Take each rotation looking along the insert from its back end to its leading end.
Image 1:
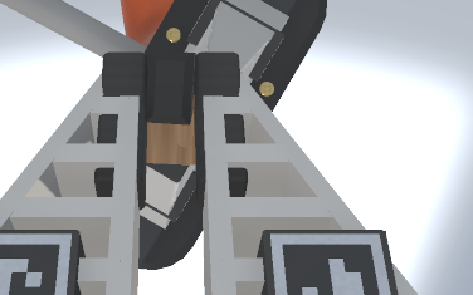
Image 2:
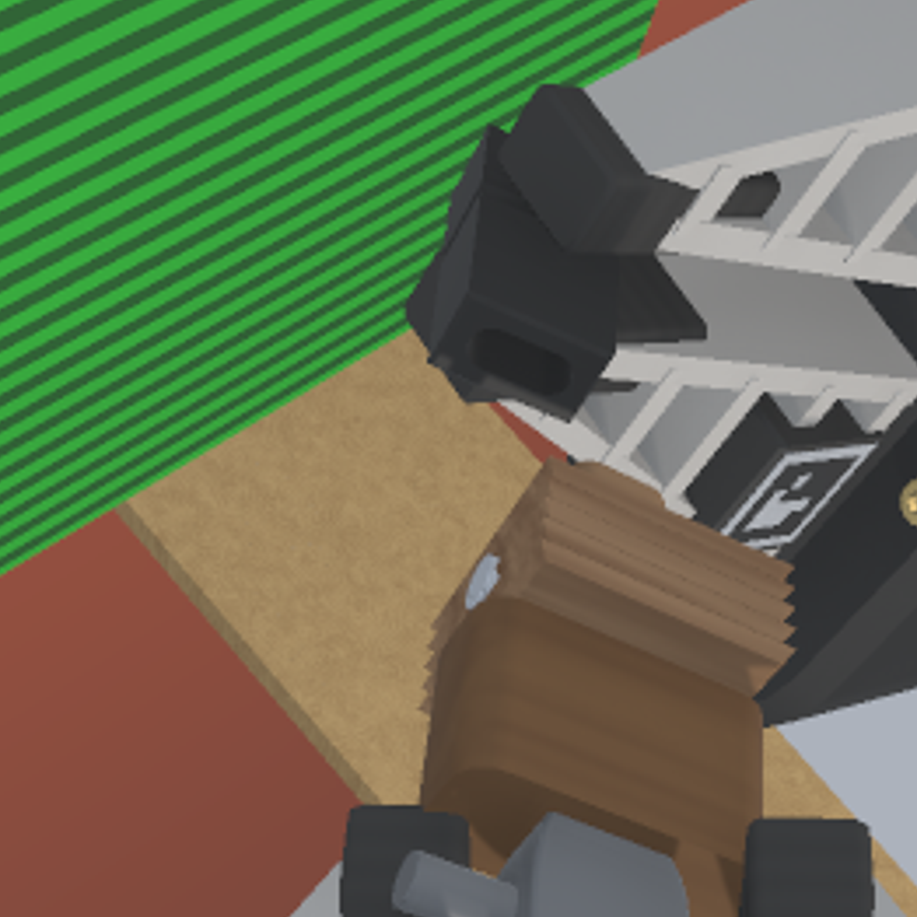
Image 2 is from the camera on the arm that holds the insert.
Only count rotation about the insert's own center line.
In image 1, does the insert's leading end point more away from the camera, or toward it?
toward
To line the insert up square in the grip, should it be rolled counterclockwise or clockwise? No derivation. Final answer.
counterclockwise
